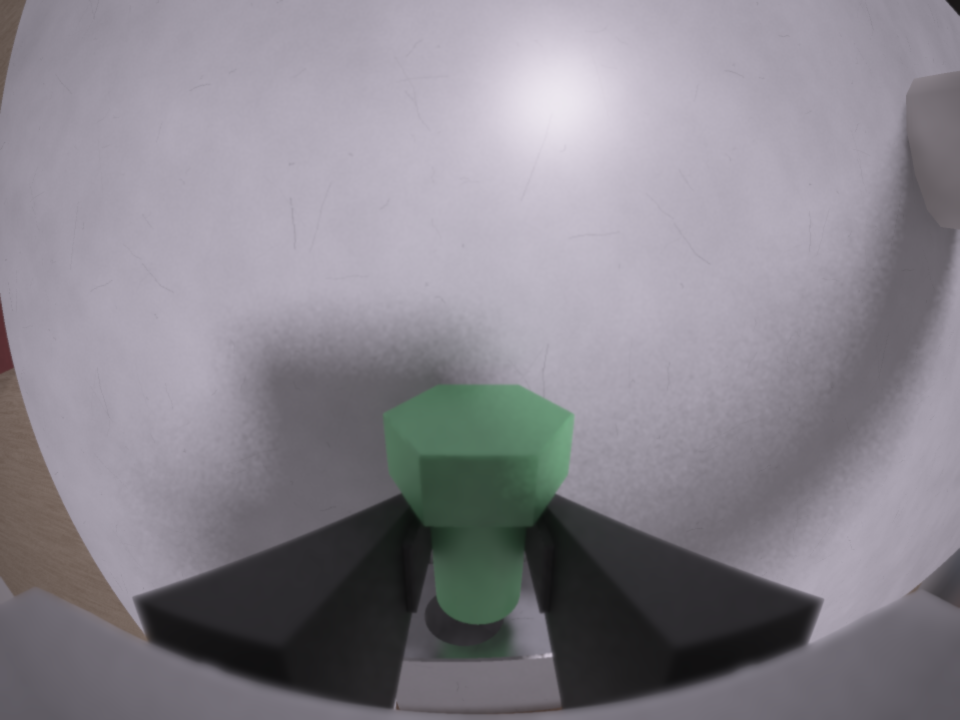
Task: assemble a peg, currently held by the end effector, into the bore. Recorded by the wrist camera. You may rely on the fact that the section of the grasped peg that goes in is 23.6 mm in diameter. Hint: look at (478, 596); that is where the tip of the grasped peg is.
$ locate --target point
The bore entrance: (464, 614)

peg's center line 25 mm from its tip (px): (478, 534)
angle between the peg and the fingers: 73 deg
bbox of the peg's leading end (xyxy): [444, 572, 512, 622]

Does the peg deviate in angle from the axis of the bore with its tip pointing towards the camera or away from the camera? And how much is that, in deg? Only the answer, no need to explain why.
0 deg

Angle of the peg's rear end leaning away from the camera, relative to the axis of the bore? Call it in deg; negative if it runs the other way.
0
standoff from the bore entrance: 9 mm
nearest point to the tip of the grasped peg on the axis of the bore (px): (463, 597)
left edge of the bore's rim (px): (424, 613)

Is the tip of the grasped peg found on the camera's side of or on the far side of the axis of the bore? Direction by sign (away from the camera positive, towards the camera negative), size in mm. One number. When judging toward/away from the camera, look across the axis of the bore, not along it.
0
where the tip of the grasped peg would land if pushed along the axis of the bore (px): (478, 613)

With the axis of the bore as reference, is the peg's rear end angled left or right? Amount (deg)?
0 deg
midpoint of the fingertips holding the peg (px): (478, 519)
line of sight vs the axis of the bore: 37 deg
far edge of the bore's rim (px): (464, 586)
